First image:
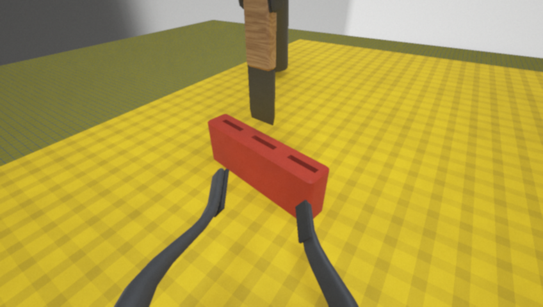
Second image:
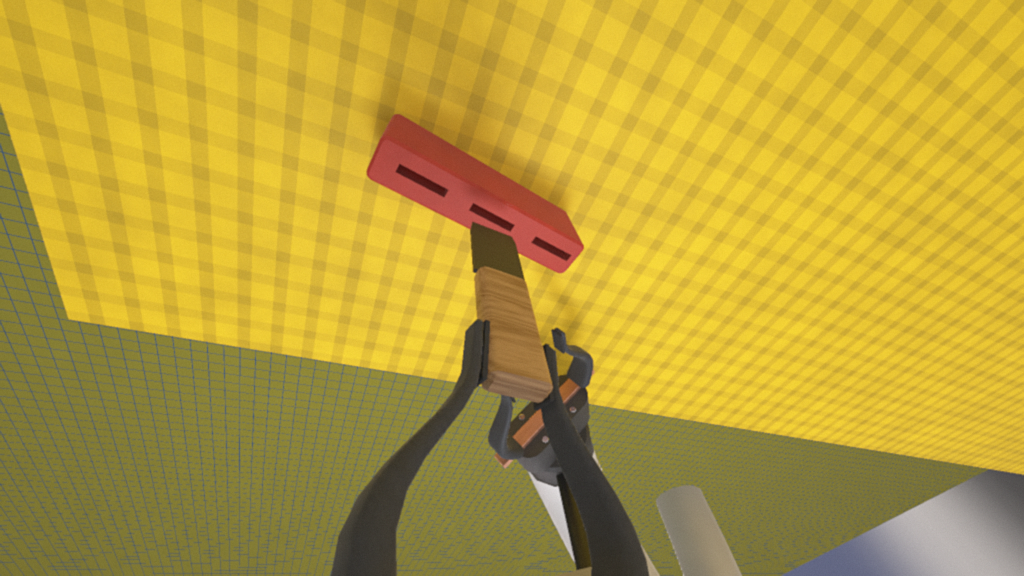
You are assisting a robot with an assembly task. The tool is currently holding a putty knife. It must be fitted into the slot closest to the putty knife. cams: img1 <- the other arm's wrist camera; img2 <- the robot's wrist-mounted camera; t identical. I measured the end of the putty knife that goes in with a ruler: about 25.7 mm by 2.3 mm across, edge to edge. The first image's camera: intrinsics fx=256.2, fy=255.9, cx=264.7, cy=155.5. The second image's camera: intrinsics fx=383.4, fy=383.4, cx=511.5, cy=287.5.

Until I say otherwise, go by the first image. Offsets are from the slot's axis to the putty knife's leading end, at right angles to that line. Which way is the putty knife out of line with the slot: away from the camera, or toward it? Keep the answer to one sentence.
It is out of line away from the camera.
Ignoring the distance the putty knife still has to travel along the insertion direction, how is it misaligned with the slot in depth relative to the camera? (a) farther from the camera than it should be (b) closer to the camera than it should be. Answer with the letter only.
a
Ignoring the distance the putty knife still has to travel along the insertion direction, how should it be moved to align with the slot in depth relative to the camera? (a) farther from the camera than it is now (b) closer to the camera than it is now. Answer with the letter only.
b
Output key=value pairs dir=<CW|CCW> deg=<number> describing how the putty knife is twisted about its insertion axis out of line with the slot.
dir=CCW deg=6
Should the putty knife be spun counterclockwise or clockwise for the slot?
Clockwise
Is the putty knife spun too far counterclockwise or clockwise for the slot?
Counterclockwise
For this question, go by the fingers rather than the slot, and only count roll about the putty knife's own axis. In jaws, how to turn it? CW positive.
+6°
